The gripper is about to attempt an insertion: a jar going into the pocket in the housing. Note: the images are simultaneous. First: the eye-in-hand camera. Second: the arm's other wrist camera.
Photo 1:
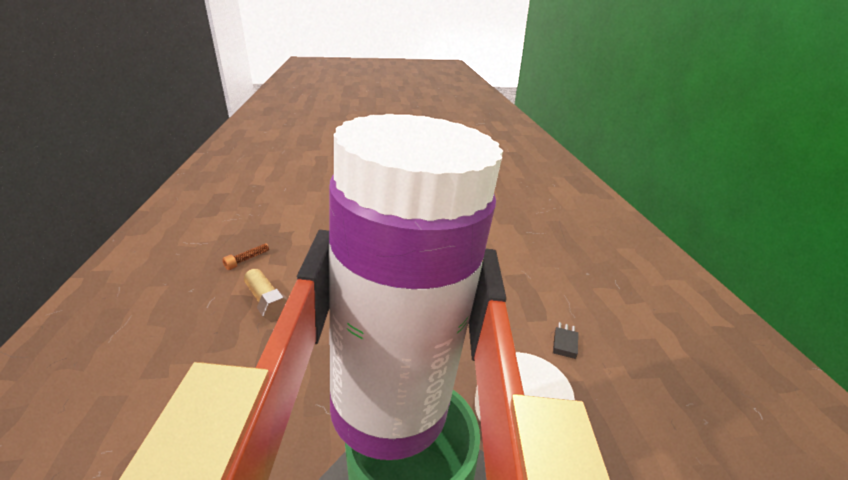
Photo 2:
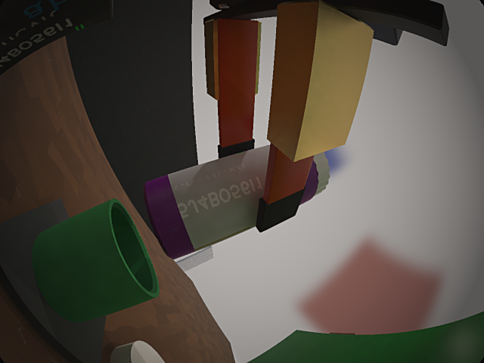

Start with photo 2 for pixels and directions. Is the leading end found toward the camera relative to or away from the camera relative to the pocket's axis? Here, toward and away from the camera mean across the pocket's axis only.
away
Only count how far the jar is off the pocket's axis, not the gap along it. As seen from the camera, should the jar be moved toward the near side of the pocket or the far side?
near
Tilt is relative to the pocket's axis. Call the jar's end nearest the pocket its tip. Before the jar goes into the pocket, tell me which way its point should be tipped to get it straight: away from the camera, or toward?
Toward
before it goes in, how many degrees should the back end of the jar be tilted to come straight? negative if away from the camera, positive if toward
-3°
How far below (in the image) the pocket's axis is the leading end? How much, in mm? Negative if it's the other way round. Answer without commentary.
-8.5
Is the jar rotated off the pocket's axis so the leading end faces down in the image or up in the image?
up
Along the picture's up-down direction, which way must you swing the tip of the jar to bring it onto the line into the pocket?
Downward
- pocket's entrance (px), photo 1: (412, 430)
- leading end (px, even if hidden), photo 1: (389, 406)
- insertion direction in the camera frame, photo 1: [-0.03, 0.85, 0.53]
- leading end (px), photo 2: (156, 221)
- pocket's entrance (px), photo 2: (135, 247)
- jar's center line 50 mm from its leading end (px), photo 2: (235, 193)
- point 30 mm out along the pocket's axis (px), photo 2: (183, 227)
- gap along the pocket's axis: 17.1 mm
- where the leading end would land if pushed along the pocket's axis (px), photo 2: (130, 232)
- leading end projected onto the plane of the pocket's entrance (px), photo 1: (389, 432)
